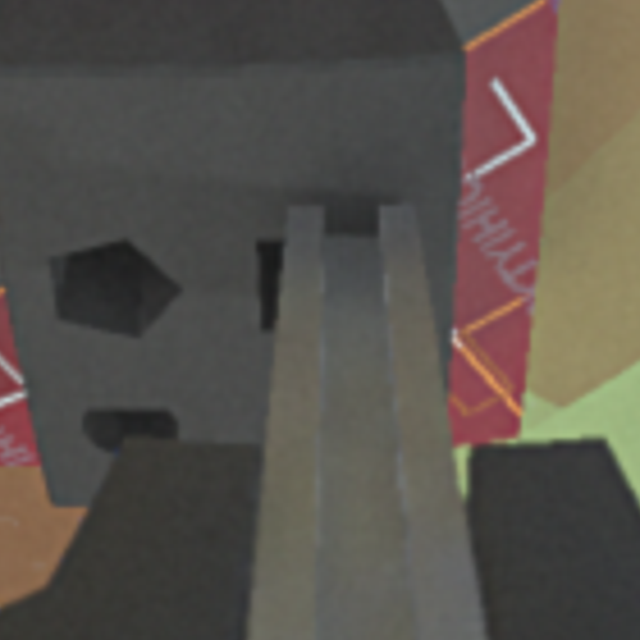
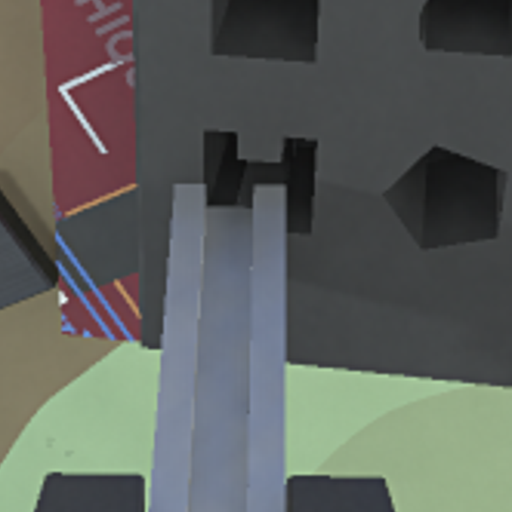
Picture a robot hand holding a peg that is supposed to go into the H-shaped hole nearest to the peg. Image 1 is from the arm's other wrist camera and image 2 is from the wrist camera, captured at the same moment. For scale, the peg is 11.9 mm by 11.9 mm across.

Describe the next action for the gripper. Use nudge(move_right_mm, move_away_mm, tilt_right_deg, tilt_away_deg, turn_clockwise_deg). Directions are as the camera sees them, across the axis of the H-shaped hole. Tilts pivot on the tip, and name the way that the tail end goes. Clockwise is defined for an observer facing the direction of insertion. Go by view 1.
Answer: nudge(-3.5, 4.1, 5, 11, 0)
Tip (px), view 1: (352, 258)
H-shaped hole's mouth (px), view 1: (321, 283)
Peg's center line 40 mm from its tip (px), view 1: (361, 521)
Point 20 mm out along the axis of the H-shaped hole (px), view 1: (348, 420)
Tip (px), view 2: (229, 224)
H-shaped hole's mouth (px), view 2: (258, 183)
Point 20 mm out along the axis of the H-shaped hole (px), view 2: (232, 288)
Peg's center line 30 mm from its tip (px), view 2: (221, 438)
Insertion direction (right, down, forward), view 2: [0.16, -0.58, 0.80]
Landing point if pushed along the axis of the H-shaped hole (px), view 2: (232, 215)
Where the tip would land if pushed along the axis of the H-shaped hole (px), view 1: (349, 247)
